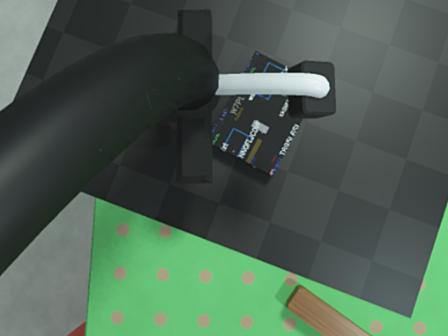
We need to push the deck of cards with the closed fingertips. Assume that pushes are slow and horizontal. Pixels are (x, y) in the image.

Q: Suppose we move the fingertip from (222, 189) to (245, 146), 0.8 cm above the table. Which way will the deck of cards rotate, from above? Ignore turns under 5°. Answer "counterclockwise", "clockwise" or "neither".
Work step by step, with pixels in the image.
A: In the image, it goes mostly up.
The center of mass is at (263, 114).
The push's line passes through the center of mass.
Pushing up, through the center of mass, slides it with almost no turn.
Answer: neither
